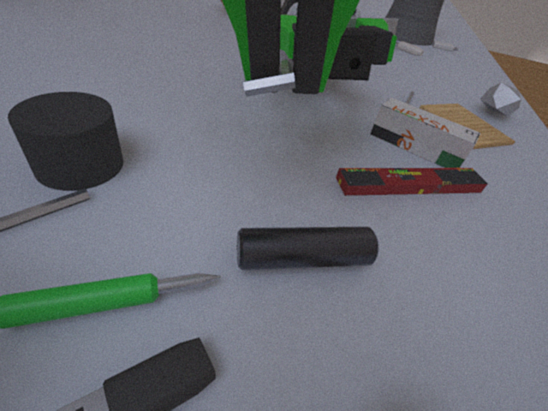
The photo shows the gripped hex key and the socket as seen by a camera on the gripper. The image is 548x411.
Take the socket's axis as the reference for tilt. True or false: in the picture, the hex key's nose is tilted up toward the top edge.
False
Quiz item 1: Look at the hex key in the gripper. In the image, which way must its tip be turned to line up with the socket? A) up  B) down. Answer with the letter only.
A
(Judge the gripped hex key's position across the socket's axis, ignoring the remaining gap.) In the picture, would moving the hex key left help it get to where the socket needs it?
No
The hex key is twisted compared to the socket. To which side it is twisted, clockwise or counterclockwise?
Counterclockwise
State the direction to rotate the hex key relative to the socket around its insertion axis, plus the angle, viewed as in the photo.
clockwise, 12°
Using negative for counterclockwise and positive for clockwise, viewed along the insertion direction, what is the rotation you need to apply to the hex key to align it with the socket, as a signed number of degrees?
+12°
